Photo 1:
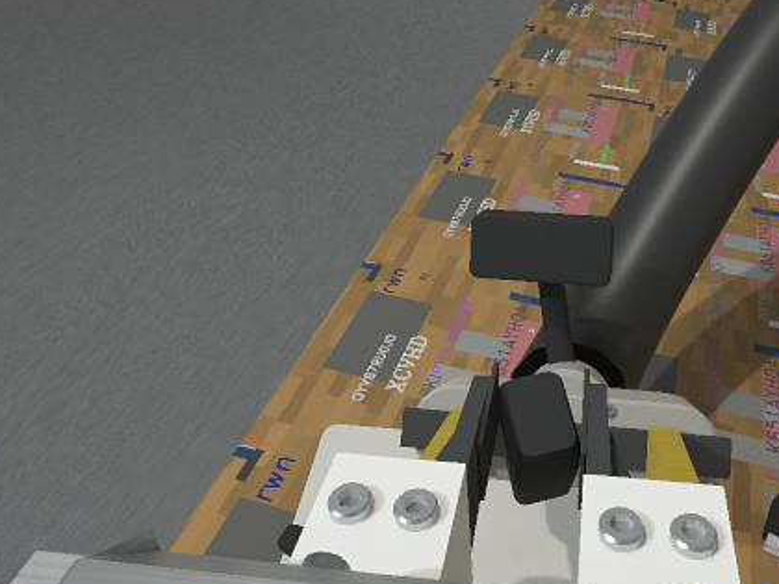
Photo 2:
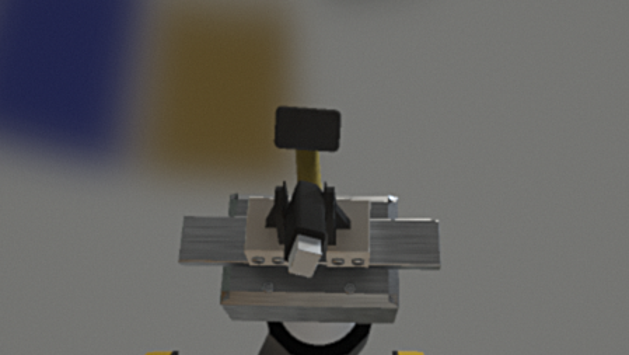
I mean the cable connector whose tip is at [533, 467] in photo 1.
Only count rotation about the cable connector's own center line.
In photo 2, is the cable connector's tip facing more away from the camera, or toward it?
toward
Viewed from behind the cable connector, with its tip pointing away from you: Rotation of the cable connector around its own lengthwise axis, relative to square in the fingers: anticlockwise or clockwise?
anticlockwise
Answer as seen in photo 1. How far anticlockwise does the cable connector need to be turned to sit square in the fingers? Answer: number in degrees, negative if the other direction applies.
-19
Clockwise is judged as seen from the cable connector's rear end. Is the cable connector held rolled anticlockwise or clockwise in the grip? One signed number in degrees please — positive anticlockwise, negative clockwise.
19
